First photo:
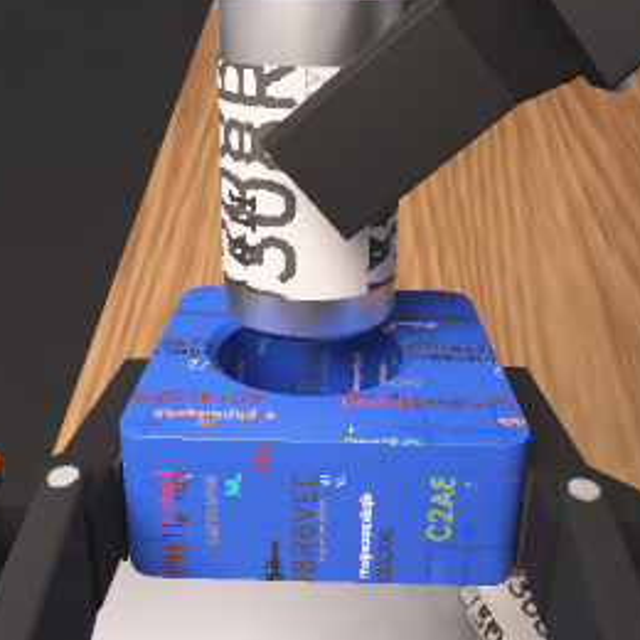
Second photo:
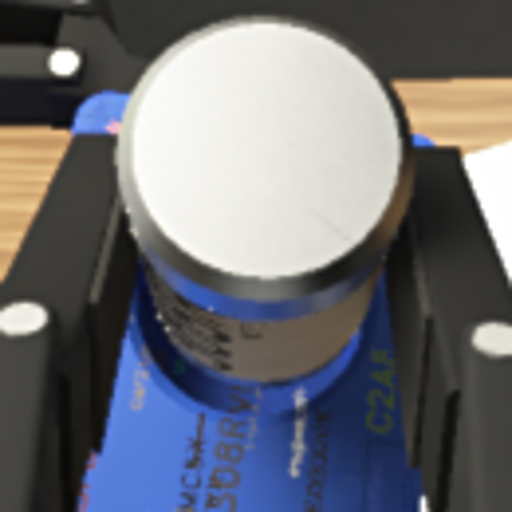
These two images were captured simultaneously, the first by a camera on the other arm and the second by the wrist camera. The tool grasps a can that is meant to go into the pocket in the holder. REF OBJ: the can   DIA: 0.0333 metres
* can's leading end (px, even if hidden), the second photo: (261, 278)
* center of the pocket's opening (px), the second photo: (250, 290)

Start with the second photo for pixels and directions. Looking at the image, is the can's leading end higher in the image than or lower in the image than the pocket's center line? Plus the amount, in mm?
0 mm
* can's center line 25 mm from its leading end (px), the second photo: (262, 234)

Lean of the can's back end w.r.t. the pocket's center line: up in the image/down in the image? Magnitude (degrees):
0.1 degrees up

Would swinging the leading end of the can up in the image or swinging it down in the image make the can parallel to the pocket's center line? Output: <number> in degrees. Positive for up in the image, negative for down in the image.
0.1
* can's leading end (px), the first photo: (309, 309)
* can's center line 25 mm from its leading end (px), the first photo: (310, 187)
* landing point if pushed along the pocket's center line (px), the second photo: (260, 289)
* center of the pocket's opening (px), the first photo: (310, 343)
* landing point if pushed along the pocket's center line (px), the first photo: (308, 340)
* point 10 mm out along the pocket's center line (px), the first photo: (311, 297)
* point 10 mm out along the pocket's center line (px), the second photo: (251, 275)

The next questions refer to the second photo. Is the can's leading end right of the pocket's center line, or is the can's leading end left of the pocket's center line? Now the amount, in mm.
2 mm right
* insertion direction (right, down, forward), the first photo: [-0.02, 0.95, 0.32]
